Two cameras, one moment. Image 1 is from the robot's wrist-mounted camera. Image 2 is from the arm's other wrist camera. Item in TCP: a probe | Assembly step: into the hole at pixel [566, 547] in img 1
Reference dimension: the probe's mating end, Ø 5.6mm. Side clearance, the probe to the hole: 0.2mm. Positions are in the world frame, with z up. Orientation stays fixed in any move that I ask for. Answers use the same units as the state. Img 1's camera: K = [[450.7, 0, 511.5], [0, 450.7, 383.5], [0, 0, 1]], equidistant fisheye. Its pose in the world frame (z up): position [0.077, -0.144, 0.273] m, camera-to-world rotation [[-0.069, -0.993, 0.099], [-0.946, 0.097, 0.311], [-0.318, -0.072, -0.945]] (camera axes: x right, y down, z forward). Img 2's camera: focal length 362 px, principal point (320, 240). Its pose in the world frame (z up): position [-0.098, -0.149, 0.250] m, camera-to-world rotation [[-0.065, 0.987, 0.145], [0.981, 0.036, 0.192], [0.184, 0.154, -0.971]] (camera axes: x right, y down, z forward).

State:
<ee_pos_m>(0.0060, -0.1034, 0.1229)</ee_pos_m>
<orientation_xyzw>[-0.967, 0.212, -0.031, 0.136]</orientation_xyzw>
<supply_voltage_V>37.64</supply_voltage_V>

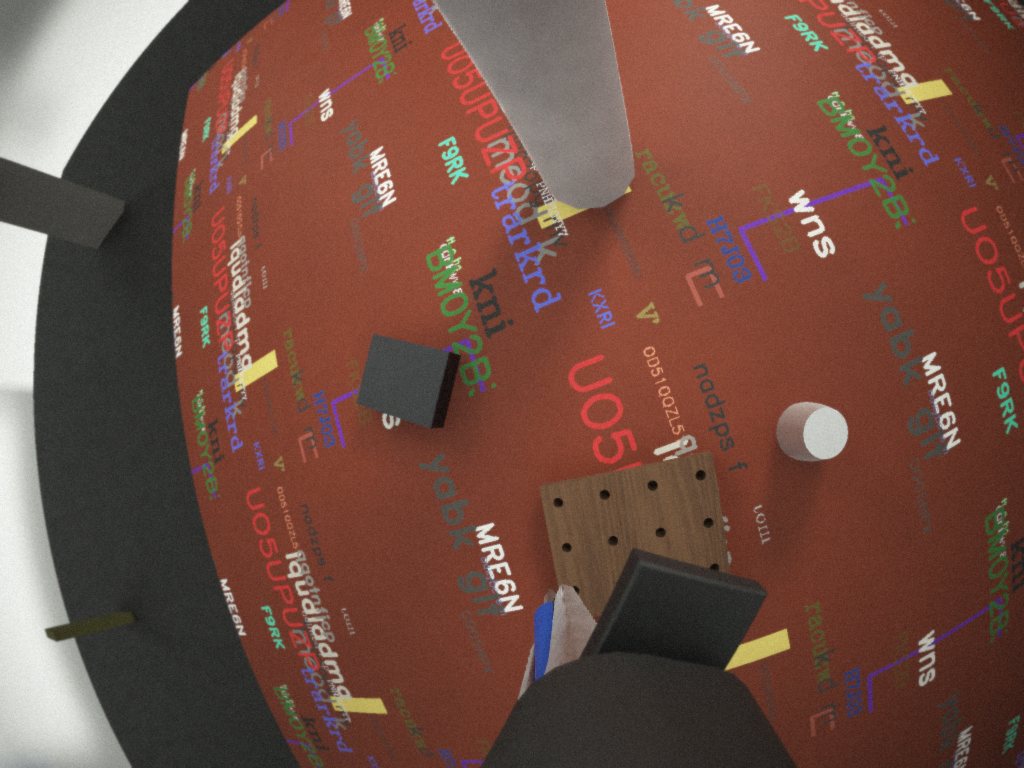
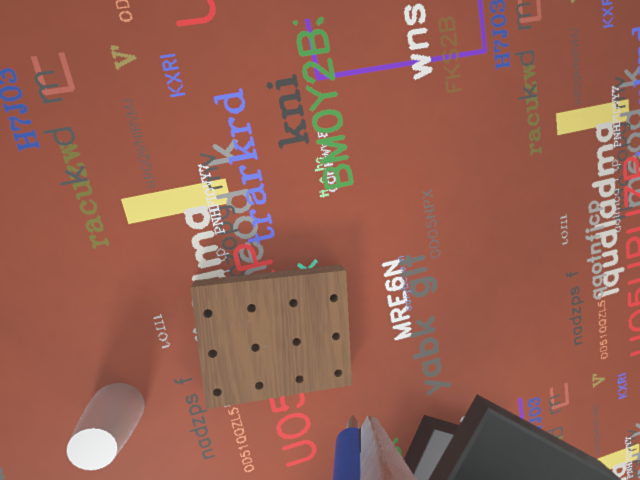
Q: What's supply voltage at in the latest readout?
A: 37.64 V
